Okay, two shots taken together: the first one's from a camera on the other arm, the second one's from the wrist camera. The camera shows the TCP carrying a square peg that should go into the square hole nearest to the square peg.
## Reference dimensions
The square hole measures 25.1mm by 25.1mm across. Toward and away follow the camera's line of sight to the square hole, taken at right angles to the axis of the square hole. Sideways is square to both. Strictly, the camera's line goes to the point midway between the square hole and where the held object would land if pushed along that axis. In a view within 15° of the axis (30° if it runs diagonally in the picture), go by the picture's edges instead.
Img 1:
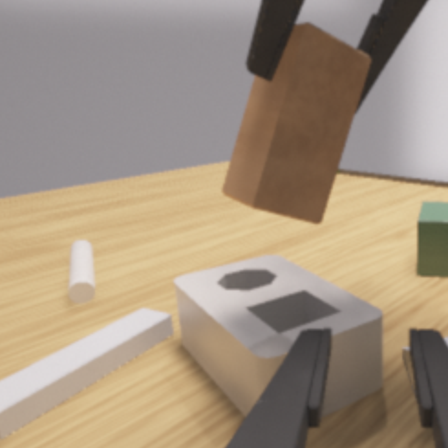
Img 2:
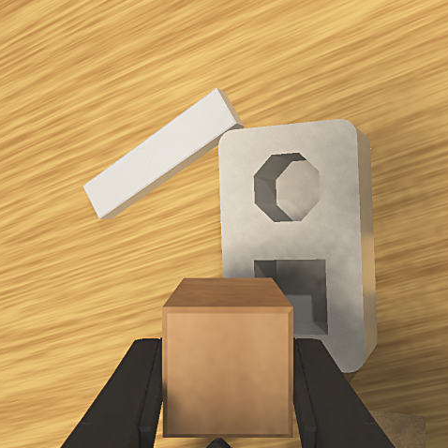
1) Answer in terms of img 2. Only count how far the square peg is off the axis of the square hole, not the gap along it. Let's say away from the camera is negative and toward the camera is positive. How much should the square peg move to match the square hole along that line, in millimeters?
+8 mm
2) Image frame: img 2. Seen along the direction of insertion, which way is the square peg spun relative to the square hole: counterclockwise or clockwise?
It's spun clockwise.
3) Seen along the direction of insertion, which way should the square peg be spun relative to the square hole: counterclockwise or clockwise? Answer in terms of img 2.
It should be spun counterclockwise.
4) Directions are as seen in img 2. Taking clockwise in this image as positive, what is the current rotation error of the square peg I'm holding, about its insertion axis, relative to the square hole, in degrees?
+2°
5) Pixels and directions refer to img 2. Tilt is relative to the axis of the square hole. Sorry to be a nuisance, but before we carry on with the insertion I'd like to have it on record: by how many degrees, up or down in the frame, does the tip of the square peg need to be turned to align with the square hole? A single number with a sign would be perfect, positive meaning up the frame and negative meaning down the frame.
-9°
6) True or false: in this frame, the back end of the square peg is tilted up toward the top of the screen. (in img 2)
False
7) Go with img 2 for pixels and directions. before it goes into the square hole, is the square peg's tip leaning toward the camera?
no
